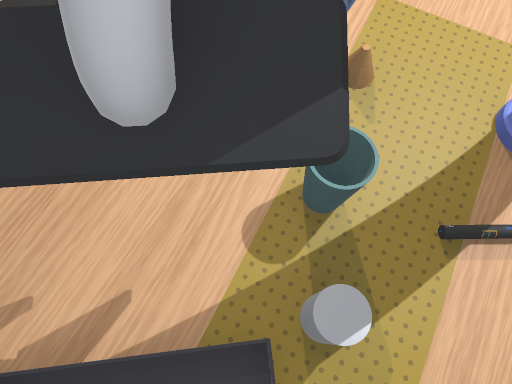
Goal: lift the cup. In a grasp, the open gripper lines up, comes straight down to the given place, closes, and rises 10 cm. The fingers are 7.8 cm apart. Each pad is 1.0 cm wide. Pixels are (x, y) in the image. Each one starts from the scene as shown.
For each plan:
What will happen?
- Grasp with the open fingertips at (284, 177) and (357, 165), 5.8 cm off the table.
A finger hits the cup on the way in.
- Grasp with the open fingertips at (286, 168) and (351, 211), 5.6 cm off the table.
It's held firmly, and lifts cleanly.
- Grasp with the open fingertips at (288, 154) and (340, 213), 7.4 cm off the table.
It slips out as the fingers close.
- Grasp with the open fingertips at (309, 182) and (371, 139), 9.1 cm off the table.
It's held firmly, and lifts cleanly.
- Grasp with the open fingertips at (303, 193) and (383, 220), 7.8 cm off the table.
A finger catches its edge, and pushes it aside.
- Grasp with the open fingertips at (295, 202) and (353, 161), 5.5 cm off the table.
A finger hits the cup on the way in.
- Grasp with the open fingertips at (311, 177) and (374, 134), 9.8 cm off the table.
It's held firmly, and lifts cleanly.
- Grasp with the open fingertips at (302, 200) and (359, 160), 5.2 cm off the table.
It's held firmly, and lifts cleanly.
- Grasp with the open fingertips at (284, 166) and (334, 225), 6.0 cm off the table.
A finger catches its edge, and pushes it aside.
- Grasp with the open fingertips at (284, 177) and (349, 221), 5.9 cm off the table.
It slips out as the fingers close.
